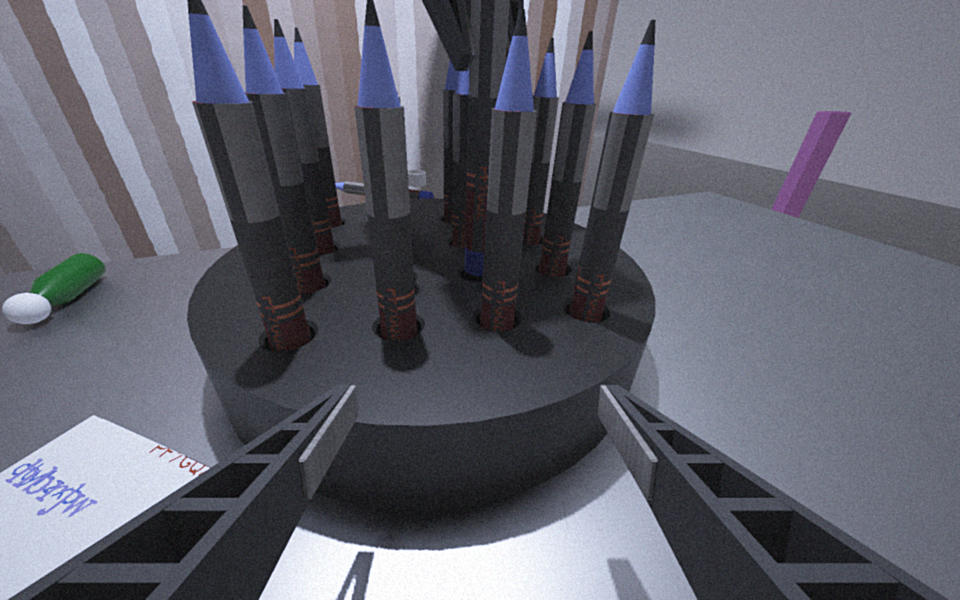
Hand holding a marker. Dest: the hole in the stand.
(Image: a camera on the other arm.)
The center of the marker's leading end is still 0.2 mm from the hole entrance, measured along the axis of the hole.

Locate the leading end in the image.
(478, 270)

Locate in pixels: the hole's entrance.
(477, 272)

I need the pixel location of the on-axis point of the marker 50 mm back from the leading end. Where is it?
(482, 180)

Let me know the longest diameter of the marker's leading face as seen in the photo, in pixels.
24 px

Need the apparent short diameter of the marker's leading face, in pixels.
11 px

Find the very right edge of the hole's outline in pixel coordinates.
(495, 273)

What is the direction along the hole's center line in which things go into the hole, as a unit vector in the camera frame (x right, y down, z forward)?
[-0.04, 0.85, 0.52]

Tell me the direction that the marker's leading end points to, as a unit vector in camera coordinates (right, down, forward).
[-0.04, 0.85, 0.52]

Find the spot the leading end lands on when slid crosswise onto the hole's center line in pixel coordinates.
(477, 272)

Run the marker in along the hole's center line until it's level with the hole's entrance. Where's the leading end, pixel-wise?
(478, 270)
